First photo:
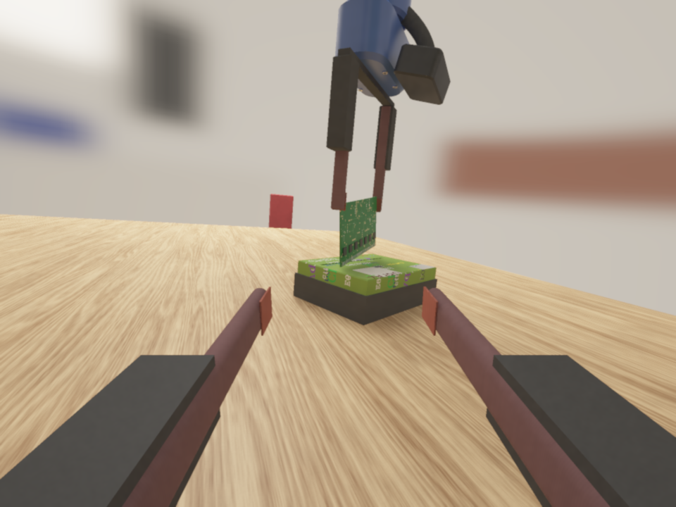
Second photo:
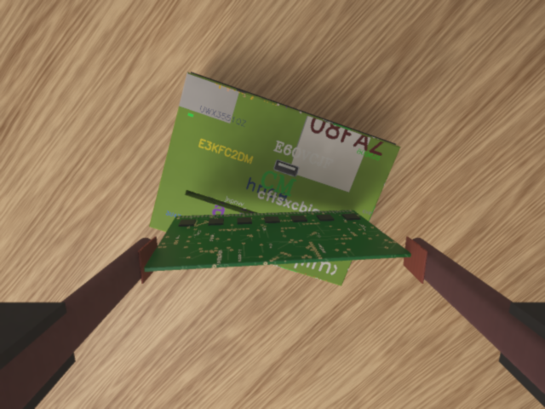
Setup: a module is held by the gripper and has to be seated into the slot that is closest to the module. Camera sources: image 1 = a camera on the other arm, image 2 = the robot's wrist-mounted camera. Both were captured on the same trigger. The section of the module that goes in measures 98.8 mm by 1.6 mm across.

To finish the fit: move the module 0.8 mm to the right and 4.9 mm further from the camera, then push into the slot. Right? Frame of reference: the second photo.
No. Tilt the module's tail end 7 degrees to the left and 2 degrees nearer to the camera, pivoting on its leading end. Roll it 18 degrees clockwise, as seen from its tail end. Then make that move, and guide it straight in.
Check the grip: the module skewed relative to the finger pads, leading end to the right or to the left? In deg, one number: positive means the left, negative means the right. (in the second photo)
7
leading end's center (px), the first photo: [359, 255]
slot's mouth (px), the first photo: [354, 261]
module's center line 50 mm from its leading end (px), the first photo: [360, 208]
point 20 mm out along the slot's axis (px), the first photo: [356, 242]
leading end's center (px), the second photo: [267, 214]
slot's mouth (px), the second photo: [269, 218]
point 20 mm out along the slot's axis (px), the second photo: [268, 229]
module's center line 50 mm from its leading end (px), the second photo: [281, 252]
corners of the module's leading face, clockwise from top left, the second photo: [181, 215], [348, 209], [348, 212], [181, 218]
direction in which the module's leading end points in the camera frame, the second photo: [-0.12, -0.27, 0.96]
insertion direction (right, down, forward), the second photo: [0.00, -0.23, 0.97]
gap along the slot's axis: 7.2 mm
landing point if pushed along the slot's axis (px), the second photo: [268, 210]
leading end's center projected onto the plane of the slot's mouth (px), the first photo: [359, 261]
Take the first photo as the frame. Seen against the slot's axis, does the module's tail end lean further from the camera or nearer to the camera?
nearer
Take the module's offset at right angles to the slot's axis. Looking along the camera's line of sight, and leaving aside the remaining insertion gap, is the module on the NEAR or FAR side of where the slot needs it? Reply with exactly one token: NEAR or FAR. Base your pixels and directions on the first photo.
NEAR
